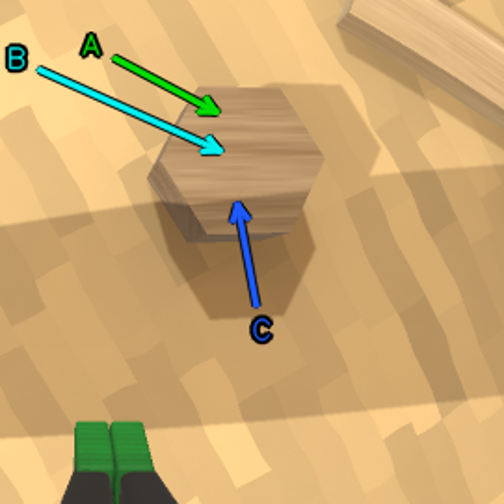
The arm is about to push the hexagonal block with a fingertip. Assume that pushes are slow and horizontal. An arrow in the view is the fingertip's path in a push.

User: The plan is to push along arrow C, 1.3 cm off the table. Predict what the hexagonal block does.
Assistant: It slides along with almost no turn.
